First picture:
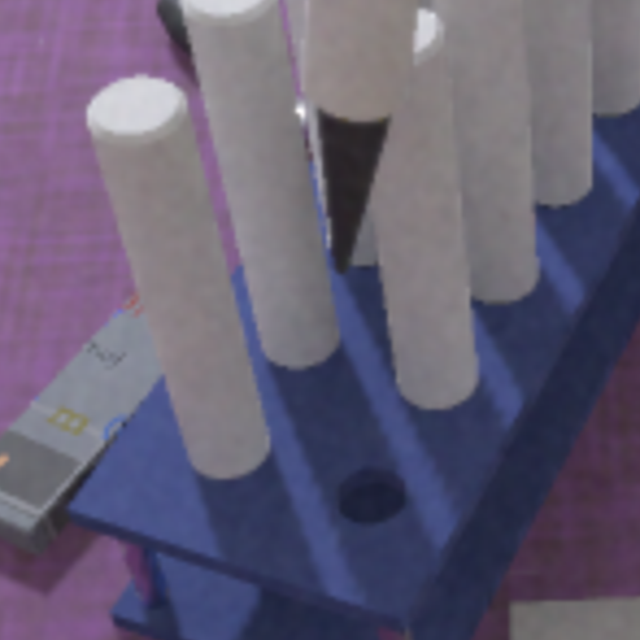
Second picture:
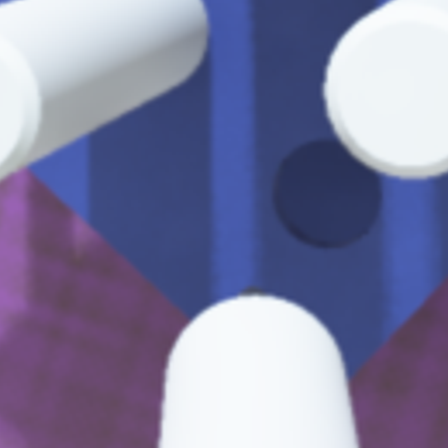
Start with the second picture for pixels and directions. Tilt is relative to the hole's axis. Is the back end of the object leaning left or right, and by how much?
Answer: Right, 11°
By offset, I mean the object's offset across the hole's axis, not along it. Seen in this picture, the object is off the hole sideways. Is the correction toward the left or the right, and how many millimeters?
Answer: Toward the left, 1.1 mm
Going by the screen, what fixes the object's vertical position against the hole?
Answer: Bring it higher
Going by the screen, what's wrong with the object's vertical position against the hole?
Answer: It's low
